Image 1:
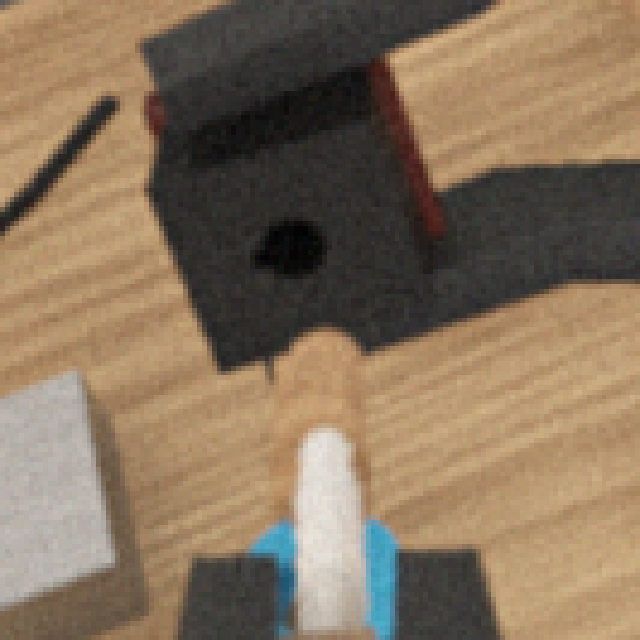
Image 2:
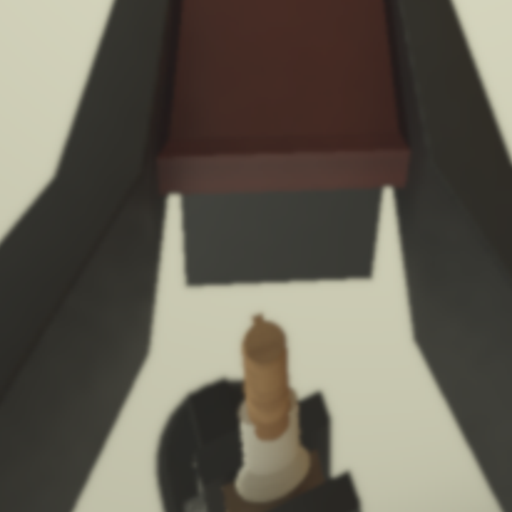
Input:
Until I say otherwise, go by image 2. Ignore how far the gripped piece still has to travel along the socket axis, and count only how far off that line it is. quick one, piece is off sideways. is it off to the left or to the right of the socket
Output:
to the left
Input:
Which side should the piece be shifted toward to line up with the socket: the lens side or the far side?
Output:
the far side
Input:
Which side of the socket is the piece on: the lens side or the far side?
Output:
the lens side
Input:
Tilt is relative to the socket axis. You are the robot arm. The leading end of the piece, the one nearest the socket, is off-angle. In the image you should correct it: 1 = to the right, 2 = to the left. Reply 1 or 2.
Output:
1
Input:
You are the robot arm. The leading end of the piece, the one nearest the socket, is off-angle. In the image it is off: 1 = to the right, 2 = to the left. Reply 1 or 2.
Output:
2
